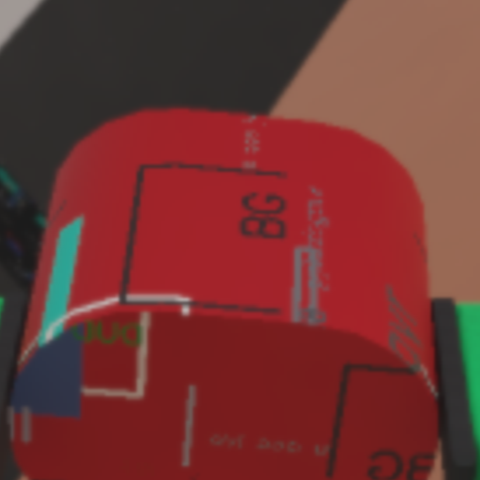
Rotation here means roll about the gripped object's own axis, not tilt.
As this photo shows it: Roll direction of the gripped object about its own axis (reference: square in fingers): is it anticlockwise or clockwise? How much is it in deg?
clockwise, 4.6°
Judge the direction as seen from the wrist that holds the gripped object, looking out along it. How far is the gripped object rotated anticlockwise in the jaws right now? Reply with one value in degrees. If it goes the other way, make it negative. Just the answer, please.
-4.6
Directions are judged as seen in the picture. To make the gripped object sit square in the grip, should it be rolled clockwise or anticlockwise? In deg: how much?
anticlockwise, 4.6°
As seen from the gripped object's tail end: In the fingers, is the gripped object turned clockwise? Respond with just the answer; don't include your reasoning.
yes
